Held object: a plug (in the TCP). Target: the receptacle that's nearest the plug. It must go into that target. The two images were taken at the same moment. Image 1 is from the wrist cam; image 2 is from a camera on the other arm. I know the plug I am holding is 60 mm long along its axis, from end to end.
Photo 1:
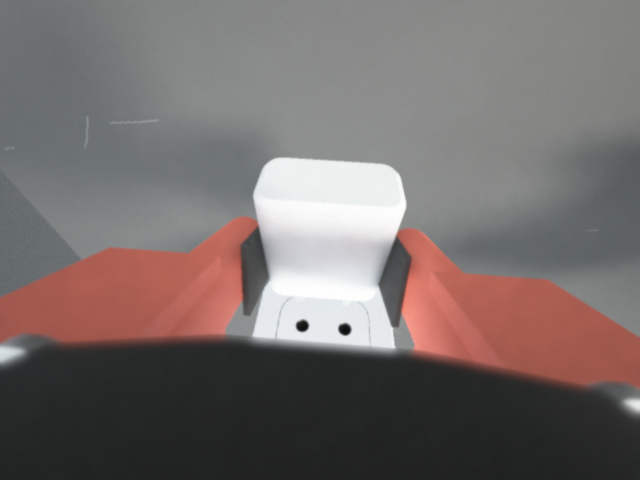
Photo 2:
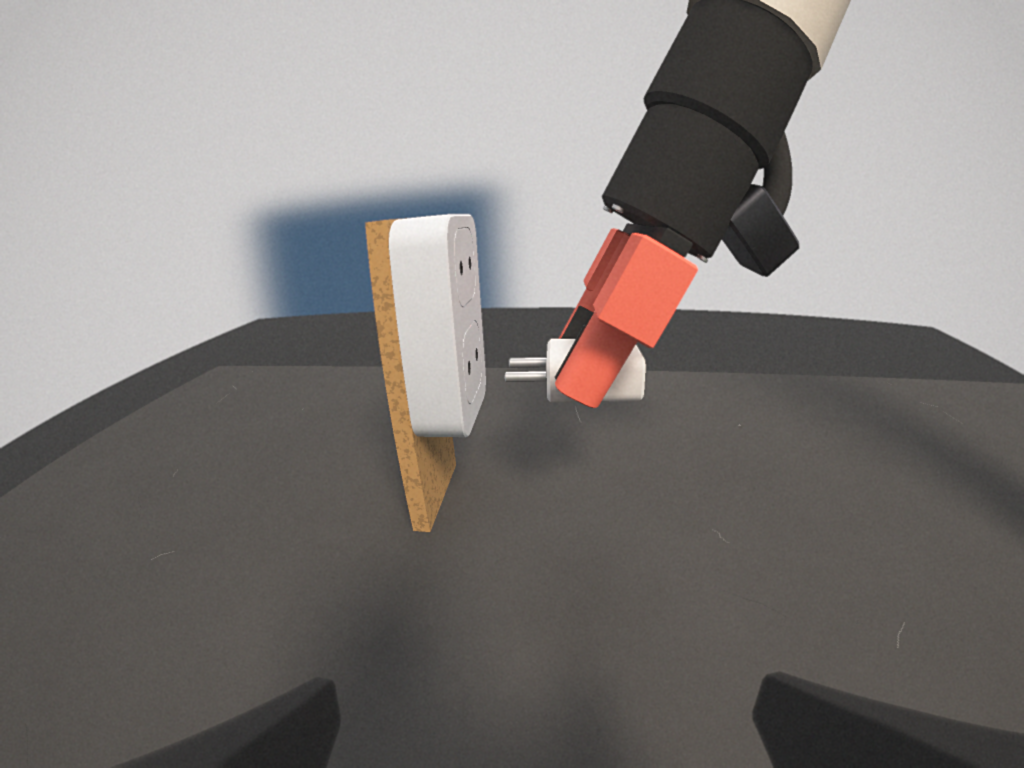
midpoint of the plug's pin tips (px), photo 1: [321, 299]
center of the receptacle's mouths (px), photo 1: [323, 327]
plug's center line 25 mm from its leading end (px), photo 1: [324, 264]
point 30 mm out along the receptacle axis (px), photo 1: [326, 292]
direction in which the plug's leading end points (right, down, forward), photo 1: [-0.03, 0.66, 0.75]
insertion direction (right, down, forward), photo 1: [-0.03, 0.66, 0.75]
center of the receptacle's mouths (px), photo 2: [473, 360]
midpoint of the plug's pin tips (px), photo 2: [507, 369]
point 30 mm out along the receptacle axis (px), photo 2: [538, 359]
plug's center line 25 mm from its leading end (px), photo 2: [562, 369]
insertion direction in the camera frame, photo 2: [-0.99, 0.01, 0.11]
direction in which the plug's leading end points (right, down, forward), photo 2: [-0.99, 0.01, 0.11]
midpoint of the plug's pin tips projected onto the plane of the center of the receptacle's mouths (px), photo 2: [474, 370]
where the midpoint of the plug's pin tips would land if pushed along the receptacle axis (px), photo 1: [320, 316]
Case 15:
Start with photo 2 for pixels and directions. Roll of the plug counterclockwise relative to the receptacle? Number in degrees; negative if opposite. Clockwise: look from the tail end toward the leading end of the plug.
0
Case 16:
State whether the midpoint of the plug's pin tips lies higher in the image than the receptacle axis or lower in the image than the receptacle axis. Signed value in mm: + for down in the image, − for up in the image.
4.3
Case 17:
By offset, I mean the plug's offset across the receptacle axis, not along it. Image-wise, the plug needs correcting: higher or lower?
Higher
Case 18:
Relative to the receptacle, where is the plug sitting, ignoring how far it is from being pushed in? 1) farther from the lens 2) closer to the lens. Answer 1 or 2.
1
